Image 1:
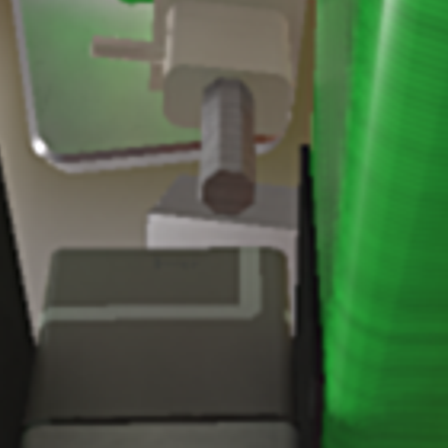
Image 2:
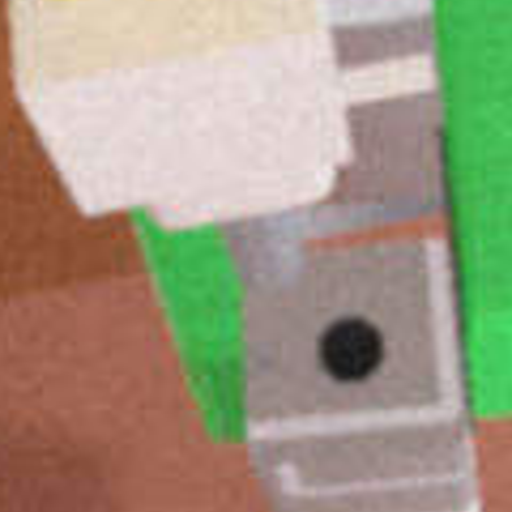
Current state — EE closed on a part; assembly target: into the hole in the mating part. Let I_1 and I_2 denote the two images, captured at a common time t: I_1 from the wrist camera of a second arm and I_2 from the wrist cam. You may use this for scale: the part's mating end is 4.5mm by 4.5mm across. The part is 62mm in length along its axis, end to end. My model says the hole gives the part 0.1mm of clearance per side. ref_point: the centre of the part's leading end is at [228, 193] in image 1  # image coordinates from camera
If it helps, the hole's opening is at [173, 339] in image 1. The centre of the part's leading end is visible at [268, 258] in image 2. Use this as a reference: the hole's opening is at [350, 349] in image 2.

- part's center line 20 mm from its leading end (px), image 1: [227, 80]
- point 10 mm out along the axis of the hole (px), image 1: [176, 258]
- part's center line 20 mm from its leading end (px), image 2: [227, 141]
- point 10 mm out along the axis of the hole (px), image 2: [338, 301]
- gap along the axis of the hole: 18.8 mm
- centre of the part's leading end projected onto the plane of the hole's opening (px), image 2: [299, 352]
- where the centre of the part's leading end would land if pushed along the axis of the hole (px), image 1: [229, 337]

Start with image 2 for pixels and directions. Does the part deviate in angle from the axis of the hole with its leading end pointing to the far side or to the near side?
far side

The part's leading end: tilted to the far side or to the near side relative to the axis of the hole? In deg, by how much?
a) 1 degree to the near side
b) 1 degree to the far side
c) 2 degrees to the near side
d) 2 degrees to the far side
d

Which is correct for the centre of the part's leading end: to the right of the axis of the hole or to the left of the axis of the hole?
left

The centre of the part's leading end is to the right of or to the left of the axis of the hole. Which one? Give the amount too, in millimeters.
3.8 mm left

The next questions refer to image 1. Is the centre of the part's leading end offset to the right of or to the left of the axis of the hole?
right
